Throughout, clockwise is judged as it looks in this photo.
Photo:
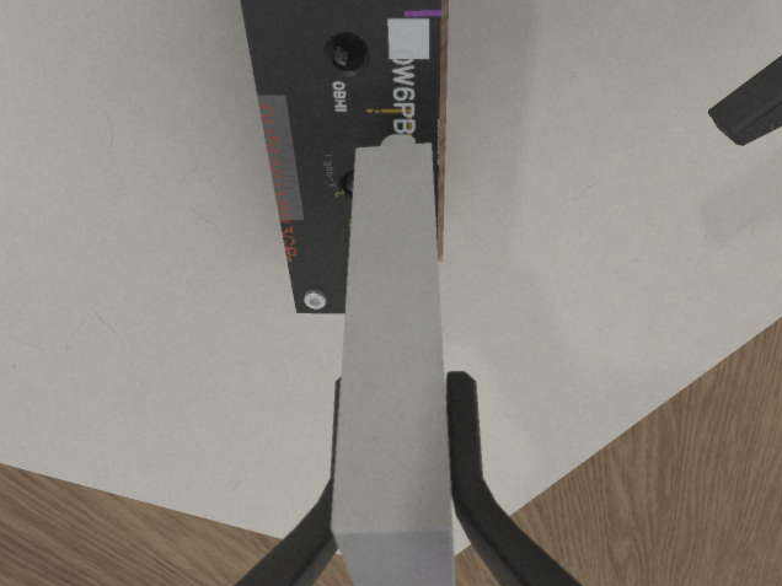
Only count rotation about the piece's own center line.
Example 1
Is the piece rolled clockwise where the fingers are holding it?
no
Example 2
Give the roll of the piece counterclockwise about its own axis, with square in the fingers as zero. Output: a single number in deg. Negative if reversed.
5
